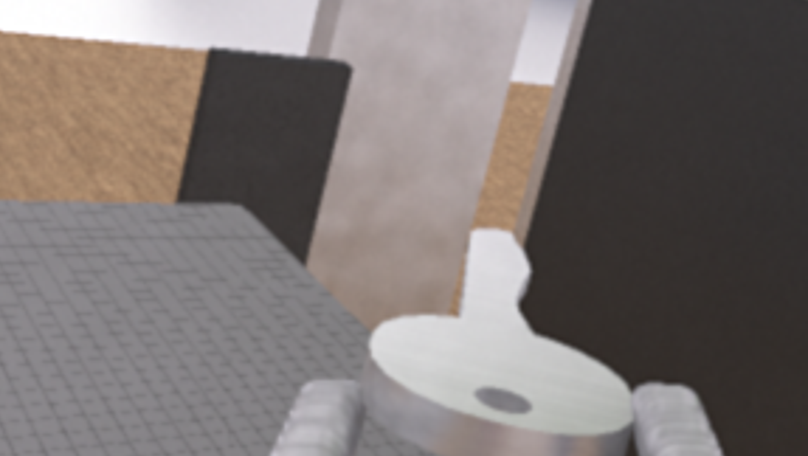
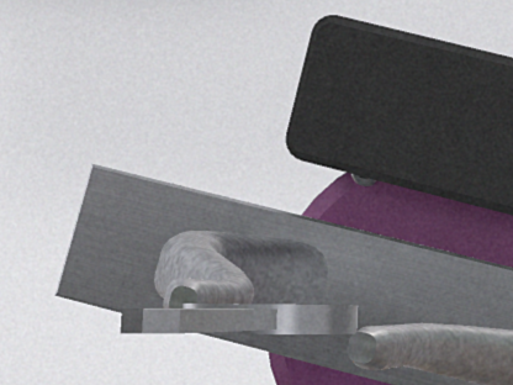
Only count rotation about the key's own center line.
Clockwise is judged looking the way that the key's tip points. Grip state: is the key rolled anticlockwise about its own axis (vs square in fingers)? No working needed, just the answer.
No
